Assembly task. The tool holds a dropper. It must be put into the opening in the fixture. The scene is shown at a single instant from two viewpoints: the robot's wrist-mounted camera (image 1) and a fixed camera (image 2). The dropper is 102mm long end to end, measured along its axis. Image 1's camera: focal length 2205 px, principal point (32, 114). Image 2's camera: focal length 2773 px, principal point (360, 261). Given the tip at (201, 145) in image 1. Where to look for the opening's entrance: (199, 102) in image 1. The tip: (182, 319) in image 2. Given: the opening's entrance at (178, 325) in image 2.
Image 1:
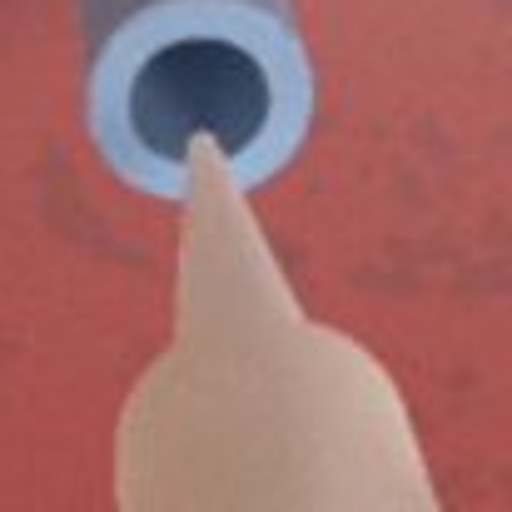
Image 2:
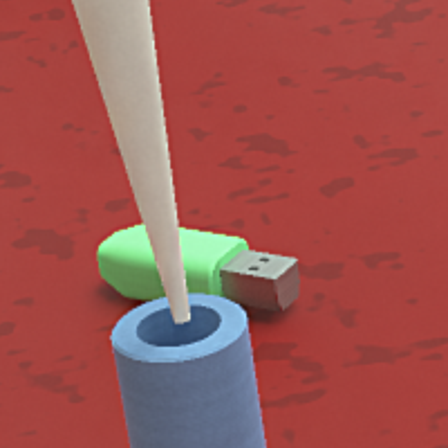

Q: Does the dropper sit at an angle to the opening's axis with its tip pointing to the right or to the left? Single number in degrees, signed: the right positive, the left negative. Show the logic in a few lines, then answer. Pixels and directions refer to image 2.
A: Tip at (182, 319)
30 mm back along its center line: (135, 108)
If it were straight, that would be at (149, 115)
The difference has a component of 13.2 px to the left
At about 7.75 px/mm, that's 13.2 / 7.75 = 1.7 mm
Its back end leans asin(1.7 / 30) = 3° that way, so its tip points to the right
Answer: 3
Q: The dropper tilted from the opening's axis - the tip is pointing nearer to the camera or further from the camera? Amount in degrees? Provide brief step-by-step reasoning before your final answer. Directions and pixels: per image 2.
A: Tip at (182, 319)
30 mm back along its center line: (135, 108)
If it were straight, that would be at (149, 115)
The difference has a component of 11.0 px further from the camera
At about 3.11 px/mm, that's 11.0 / 3.11 = 3.5 mm
Its back end leans asin(3.5 / 30) = 7° that way, so its tip points nearer to the camera
Answer: 7° nearer
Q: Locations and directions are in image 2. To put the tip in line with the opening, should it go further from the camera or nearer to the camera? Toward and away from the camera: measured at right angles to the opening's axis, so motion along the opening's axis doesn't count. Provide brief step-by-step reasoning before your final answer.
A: Image 2: tip at (182, 319), opening at (178, 325)
Image 1: tip at (201, 145), opening at (199, 102)
Let g be the gap along the axis, d the offset away from image 2's camera, and s the offset to the right in image 2
s ≈ 0.6 mm
In image 2 it looks 0.7 mm out along the axis: 0.88 g + 0.47 d = 0.7
In image 1 it looks 3.5 mm out along the axis: 0.43 g - 0.82 d + 0.37 s = 3.5
Solving: g = 2.3 mm, d = -2.8 mm
Answer: further
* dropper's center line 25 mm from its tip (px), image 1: (224, 260)
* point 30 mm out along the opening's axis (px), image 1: (239, 285)
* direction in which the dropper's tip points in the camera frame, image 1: [0.01, -0.31, 0.95]
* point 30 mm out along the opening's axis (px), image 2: (146, 123)
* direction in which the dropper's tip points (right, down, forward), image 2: [0.18, 0.92, 0.35]
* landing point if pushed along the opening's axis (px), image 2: (184, 334)
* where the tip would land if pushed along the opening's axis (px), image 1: (199, 133)
